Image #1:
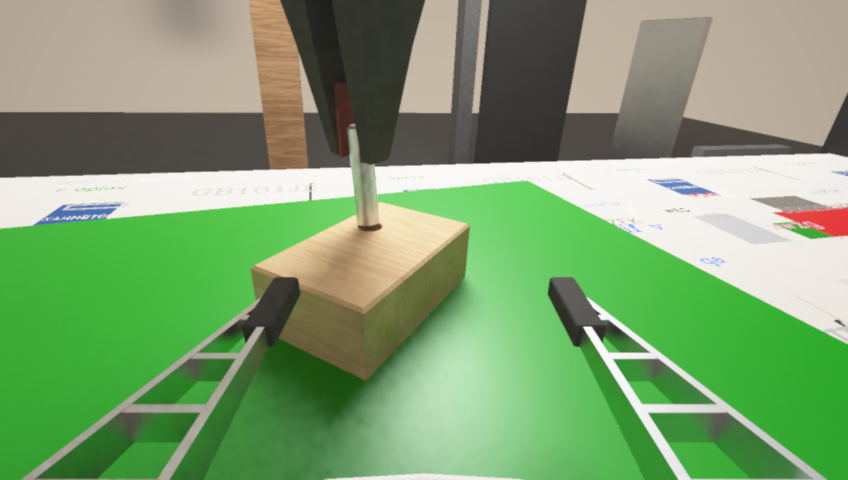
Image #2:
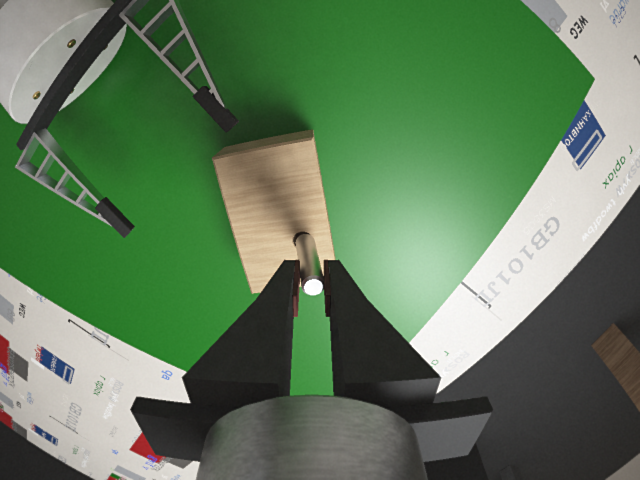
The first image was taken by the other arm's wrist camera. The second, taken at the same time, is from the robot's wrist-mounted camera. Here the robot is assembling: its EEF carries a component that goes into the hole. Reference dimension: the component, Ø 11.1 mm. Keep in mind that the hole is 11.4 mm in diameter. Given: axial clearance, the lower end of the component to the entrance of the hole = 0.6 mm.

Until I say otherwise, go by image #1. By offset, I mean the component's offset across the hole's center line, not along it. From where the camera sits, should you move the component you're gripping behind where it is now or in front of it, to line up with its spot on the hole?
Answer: In front
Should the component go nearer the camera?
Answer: Yes
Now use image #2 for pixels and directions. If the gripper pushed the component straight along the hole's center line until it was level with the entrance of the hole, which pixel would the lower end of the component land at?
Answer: [305, 241]
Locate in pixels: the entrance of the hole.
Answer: [302, 241]
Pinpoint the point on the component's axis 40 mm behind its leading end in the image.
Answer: [311, 278]
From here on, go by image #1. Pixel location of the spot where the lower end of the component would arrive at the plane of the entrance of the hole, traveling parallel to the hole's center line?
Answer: [368, 225]
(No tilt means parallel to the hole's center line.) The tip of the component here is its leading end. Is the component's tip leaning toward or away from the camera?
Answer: It's leaning toward the camera.
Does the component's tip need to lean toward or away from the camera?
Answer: It needs to lean away from the camera.
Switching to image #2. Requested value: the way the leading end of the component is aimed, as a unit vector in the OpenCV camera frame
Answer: [-0.10, -0.44, 0.89]
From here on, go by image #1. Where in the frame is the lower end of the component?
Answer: [368, 224]
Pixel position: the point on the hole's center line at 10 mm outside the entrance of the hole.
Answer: [370, 207]
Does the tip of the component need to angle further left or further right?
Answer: Further left
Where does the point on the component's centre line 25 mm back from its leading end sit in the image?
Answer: [363, 174]
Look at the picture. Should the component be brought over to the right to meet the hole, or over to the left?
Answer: right
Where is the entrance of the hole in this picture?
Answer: [370, 226]
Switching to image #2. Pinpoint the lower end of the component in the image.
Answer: [305, 241]
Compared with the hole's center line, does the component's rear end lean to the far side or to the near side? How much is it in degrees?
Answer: 0 deg
